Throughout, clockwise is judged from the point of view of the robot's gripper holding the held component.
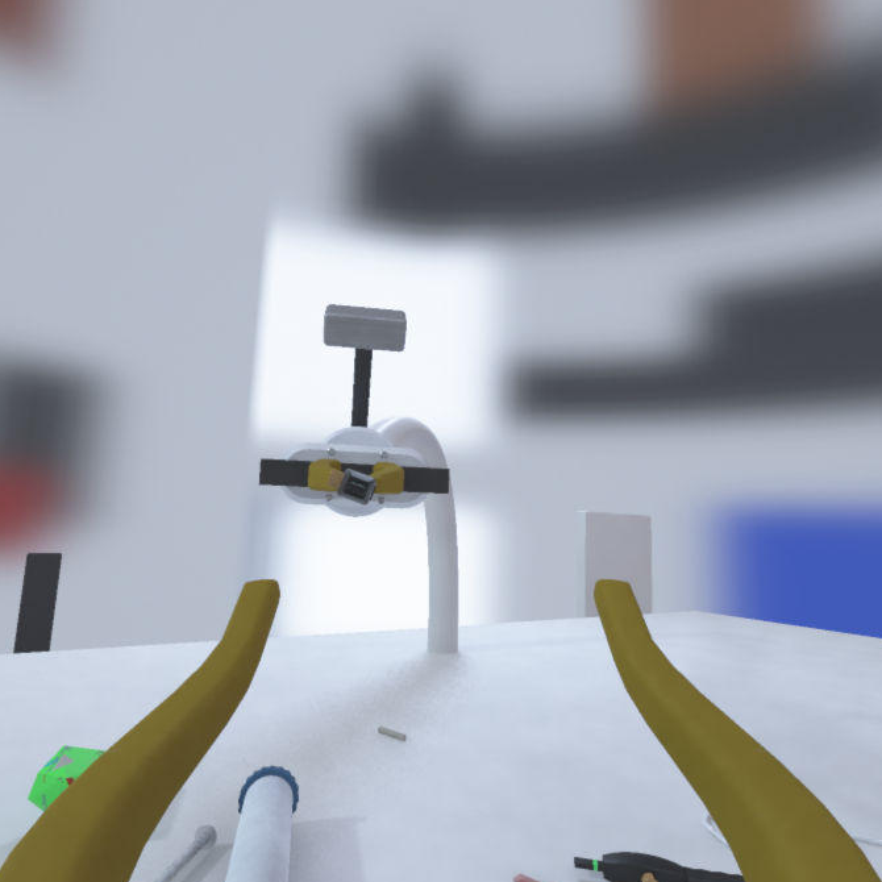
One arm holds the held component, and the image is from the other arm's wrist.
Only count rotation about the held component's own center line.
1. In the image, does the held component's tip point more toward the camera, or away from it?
toward
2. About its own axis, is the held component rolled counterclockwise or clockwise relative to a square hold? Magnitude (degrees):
17° counterclockwise
